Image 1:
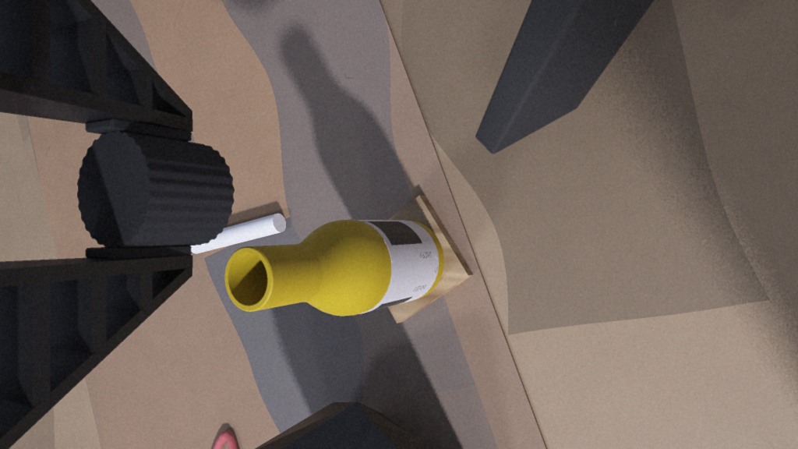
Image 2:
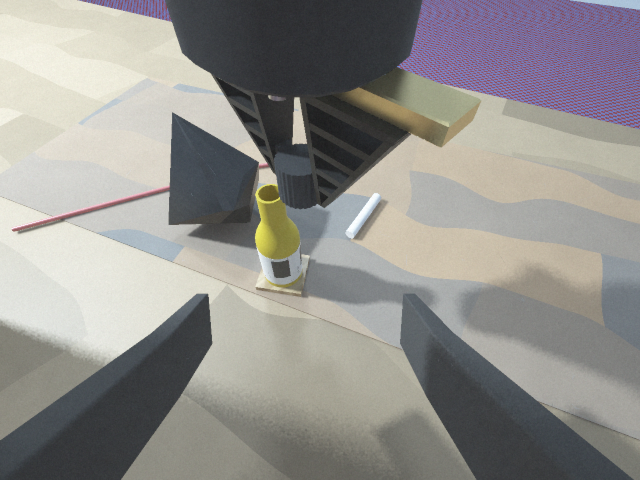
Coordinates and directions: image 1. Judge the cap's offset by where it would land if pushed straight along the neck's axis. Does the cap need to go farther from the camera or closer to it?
Closer to the camera, by 4 mm.
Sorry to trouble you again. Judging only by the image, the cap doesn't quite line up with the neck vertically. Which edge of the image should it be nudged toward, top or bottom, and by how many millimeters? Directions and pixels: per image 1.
Bottom, 17 mm
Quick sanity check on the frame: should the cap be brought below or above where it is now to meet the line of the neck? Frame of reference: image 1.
Below
